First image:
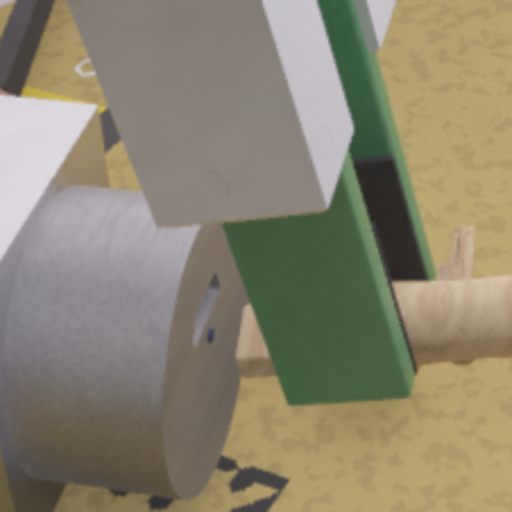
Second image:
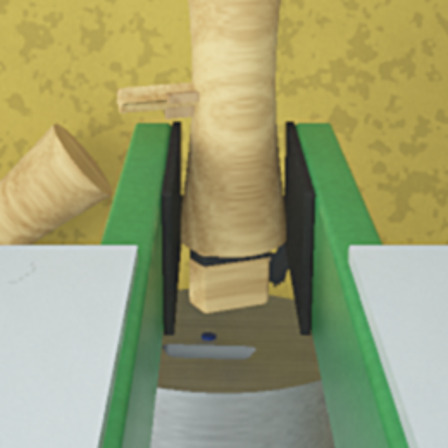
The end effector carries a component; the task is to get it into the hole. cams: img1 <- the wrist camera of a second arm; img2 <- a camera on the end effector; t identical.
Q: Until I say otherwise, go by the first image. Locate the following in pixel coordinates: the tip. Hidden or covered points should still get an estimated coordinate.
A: (244, 337)
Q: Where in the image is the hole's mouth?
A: (206, 306)
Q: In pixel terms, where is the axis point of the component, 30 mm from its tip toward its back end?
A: (471, 319)
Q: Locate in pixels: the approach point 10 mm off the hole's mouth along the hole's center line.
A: (281, 315)
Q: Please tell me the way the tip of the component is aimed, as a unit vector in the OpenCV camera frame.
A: [-0.95, 0.09, 0.29]
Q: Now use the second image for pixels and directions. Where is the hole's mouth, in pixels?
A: (208, 351)
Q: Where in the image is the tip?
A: (232, 302)
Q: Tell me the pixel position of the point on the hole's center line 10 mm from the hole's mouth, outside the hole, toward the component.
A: (210, 272)
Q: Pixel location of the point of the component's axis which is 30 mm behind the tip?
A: (234, 75)
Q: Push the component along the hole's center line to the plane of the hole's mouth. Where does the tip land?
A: (231, 346)
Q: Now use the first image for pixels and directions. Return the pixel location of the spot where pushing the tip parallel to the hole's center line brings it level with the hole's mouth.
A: (201, 332)
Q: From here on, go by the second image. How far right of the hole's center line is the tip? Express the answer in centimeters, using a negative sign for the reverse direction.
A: +0.29
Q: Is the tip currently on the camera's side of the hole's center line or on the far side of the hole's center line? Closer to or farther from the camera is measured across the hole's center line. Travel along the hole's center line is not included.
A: far side
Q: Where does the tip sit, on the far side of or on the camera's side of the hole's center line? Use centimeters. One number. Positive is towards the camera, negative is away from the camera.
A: -0.21
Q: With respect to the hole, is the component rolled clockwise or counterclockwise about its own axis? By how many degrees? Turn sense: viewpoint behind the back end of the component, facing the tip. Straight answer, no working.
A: counterclockwise, 17°
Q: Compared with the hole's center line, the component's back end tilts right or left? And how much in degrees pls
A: left, 1°
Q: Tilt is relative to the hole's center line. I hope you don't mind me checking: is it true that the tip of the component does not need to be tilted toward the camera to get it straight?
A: No
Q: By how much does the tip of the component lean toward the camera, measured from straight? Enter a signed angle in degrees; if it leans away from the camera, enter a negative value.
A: -14°
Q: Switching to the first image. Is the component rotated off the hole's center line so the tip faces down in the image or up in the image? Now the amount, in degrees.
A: down, 11°
